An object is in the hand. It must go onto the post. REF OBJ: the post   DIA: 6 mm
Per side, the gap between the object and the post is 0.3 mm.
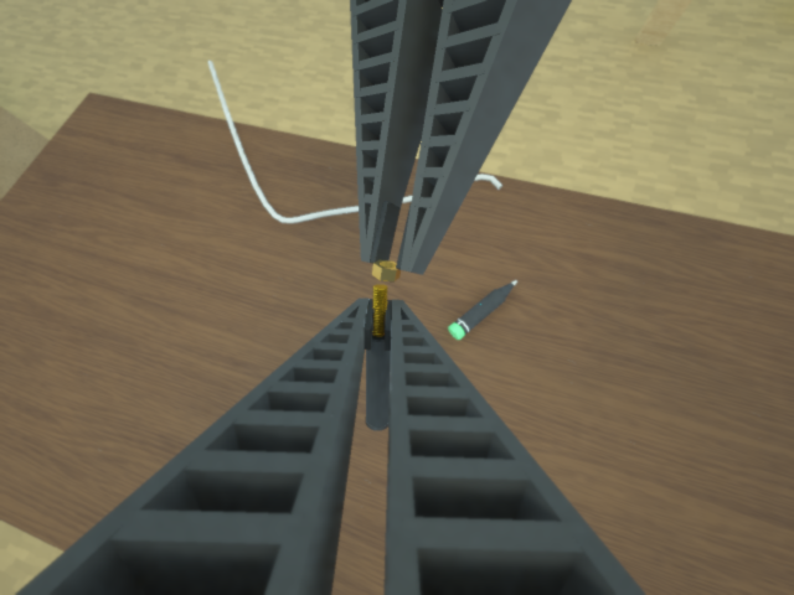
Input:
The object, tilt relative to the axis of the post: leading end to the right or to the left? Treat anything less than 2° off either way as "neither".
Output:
left
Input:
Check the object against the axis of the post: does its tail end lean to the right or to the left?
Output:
right
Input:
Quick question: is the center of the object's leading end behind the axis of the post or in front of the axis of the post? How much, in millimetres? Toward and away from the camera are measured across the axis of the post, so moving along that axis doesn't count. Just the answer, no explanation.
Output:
behind, 1 mm
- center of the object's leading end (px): (385, 276)
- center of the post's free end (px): (380, 286)
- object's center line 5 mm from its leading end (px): (387, 264)
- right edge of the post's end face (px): (387, 286)
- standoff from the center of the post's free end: 4 mm
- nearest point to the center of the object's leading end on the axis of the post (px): (380, 277)
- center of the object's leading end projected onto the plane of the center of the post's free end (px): (385, 285)
